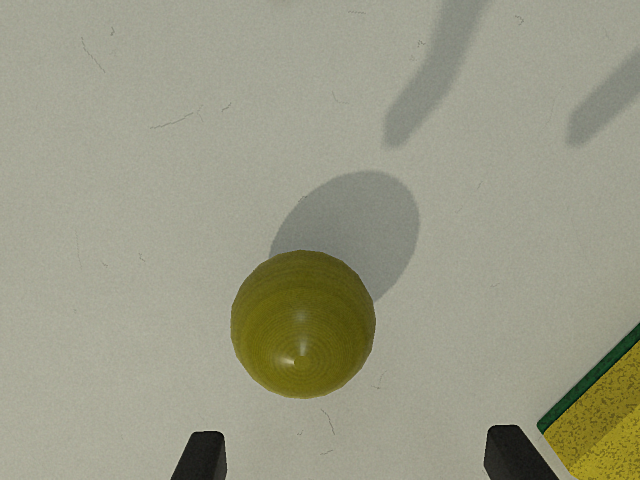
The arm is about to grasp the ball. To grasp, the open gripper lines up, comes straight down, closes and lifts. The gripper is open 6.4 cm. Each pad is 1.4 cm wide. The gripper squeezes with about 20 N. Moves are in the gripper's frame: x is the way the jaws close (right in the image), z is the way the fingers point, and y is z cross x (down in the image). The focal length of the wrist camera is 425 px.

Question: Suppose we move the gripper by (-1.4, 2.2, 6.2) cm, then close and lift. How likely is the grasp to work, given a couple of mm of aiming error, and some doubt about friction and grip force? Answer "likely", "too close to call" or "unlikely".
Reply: unlikely
